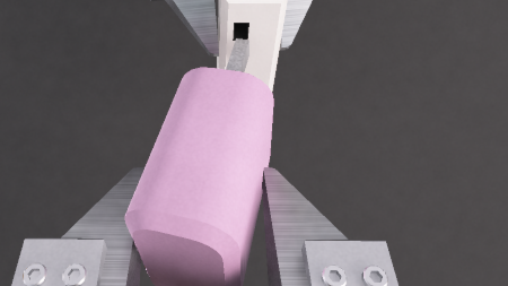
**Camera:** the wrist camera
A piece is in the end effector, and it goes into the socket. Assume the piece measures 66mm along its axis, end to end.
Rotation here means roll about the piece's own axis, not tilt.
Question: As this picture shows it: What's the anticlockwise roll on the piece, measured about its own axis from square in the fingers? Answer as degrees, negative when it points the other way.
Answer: 4.2
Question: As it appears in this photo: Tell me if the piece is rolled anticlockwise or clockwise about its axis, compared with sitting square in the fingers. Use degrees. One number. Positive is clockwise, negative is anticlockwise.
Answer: -4.2
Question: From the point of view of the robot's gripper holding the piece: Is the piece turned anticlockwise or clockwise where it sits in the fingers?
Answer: Anticlockwise
